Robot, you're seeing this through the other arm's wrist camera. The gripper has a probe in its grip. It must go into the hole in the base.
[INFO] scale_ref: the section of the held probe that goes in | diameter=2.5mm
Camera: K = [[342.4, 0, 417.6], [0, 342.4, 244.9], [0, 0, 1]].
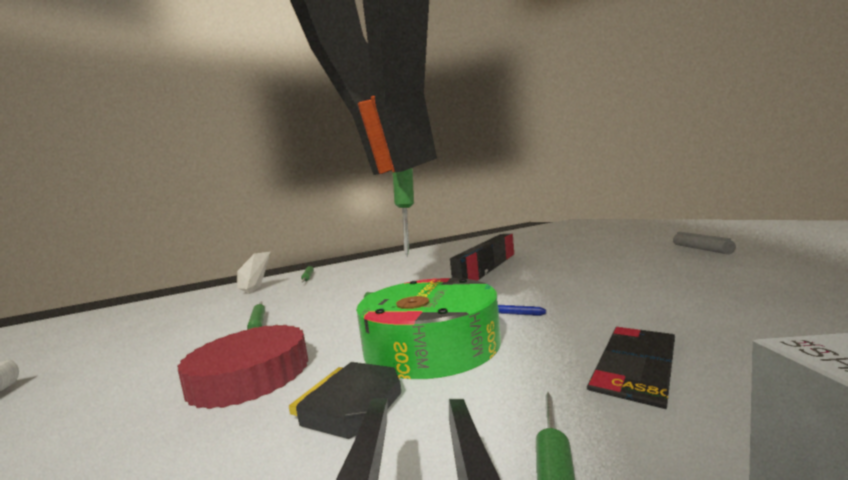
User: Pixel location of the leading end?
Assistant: (407, 257)
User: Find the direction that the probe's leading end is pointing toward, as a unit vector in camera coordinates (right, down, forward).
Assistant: [0.05, 0.99, 0.16]
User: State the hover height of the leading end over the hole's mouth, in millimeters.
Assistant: 23.6 mm
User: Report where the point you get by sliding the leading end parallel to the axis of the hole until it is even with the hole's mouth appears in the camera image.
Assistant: (412, 303)
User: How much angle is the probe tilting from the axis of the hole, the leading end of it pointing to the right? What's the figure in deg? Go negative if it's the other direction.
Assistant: -4
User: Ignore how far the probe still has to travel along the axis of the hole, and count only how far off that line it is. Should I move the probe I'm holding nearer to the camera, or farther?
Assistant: I should move it farther.
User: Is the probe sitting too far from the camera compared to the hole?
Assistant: No
